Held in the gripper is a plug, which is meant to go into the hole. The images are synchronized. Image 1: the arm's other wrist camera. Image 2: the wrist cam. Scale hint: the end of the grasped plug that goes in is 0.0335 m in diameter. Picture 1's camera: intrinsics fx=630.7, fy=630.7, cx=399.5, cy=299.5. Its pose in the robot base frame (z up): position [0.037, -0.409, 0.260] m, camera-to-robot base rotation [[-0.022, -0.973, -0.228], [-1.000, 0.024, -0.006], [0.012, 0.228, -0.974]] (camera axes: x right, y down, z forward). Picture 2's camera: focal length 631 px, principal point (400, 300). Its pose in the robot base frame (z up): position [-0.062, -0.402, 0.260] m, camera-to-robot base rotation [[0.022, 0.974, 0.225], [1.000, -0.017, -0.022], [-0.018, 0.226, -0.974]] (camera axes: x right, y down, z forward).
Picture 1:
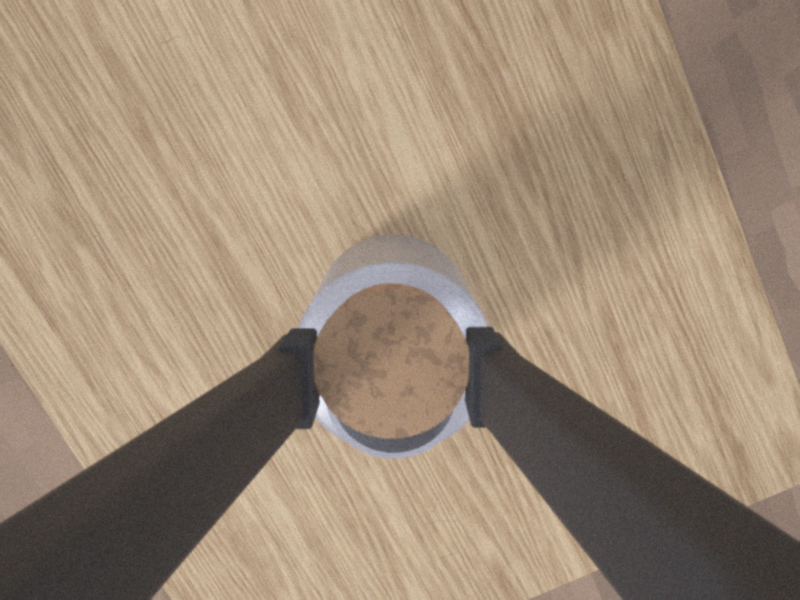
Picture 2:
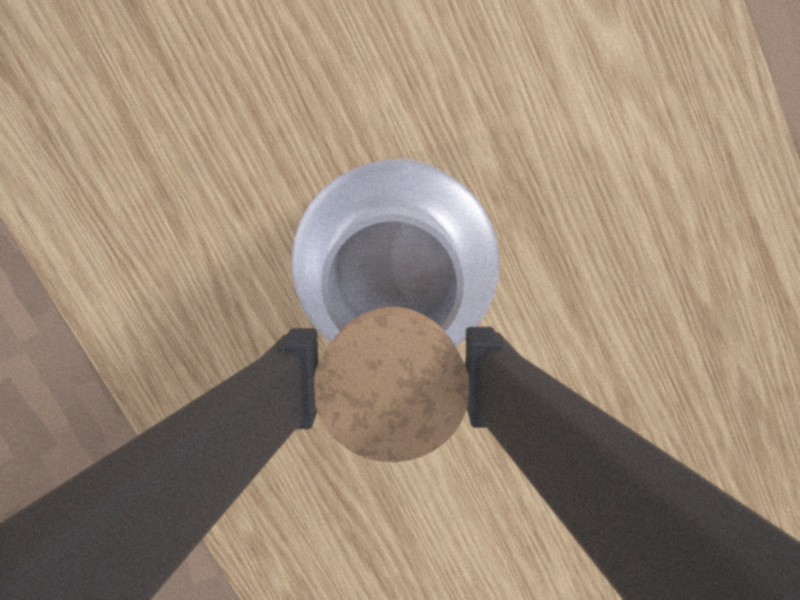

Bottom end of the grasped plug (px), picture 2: (392, 360)
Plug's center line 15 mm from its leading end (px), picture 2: (392, 380)
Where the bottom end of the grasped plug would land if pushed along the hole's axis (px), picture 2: (393, 352)
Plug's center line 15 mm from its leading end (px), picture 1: (391, 356)
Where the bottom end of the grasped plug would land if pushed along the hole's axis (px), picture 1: (392, 331)
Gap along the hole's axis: 6.0 mm
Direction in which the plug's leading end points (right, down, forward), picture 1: [0.00, -0.23, 0.97]
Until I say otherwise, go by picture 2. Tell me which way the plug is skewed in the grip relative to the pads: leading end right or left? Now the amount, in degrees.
0 degrees
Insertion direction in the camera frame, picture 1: [-0.01, -0.23, 0.97]
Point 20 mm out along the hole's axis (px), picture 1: (393, 426)
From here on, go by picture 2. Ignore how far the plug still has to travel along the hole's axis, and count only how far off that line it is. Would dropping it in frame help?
No
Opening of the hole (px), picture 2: (392, 286)
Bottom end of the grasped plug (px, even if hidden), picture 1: (392, 337)
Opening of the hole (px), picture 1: (393, 396)
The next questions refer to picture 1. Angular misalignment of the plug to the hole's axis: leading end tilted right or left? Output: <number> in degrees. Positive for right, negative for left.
1
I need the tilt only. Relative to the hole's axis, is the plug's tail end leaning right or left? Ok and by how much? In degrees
1 degree left
